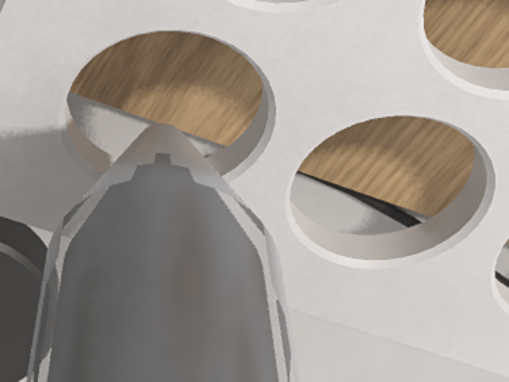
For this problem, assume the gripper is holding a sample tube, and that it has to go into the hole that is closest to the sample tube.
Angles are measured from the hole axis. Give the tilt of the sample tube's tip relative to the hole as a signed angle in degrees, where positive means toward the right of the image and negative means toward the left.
+3.2°

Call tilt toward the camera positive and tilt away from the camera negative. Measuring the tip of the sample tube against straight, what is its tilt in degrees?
-6.1°

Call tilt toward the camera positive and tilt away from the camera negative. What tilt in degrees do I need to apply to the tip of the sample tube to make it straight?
+6.1°

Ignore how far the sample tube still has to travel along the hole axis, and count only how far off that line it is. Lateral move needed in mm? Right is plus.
1.0 mm

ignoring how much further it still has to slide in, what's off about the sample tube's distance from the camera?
it's too far
